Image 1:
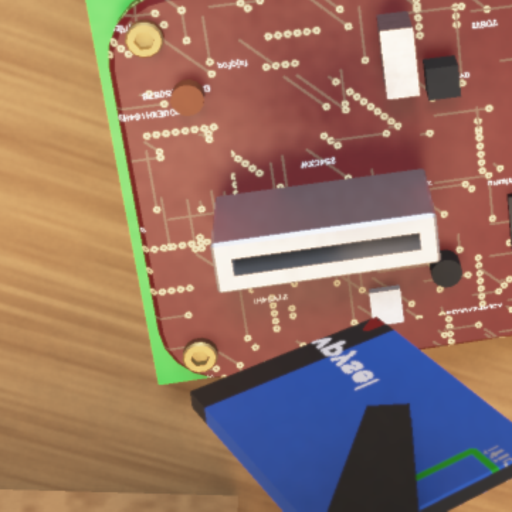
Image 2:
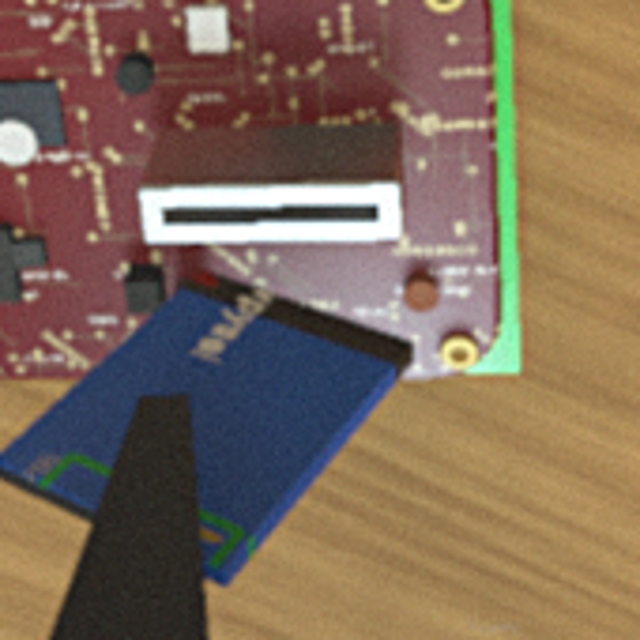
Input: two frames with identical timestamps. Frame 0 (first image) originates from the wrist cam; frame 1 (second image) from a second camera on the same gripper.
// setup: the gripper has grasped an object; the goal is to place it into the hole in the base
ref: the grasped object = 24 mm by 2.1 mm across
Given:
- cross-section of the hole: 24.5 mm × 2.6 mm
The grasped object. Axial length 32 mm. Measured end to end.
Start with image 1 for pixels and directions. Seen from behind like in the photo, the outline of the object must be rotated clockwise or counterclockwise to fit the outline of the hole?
counterclockwise
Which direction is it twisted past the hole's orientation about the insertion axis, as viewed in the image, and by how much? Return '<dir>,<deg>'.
clockwise,2
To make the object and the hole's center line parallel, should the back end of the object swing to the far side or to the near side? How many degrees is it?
3° to the far side
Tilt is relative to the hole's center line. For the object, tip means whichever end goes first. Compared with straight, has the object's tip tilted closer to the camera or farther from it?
Farther from the camera.
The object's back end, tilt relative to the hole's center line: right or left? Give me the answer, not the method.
Right
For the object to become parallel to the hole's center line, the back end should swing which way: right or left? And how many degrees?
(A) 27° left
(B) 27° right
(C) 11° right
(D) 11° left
A
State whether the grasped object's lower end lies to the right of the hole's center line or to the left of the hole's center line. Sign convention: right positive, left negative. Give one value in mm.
-5
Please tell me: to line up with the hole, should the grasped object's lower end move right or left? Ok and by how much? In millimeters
5 mm right
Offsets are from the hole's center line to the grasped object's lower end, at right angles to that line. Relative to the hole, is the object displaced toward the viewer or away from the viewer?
Away from the viewer
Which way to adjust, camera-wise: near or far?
Near.
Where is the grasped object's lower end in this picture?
(287, 359)
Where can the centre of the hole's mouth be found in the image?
(327, 254)
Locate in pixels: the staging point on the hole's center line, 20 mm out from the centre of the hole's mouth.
(333, 340)
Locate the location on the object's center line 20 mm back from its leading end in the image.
(378, 444)
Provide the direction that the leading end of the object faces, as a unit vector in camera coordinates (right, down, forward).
[-0.57, -0.22, 0.79]
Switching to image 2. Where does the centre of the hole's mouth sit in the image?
(269, 214)
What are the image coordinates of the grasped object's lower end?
(305, 311)
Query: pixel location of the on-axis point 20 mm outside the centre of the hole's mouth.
(251, 323)
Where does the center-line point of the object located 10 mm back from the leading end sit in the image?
(249, 369)
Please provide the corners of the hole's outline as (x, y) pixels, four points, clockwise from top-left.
(159, 206), (380, 202), (381, 222), (162, 226)
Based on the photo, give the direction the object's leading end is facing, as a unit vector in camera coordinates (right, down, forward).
[0.55, -0.34, 0.76]
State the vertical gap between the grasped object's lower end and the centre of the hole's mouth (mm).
20
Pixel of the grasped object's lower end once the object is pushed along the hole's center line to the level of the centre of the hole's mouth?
(318, 201)
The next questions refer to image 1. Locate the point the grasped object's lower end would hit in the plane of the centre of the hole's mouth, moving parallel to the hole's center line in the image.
(286, 270)
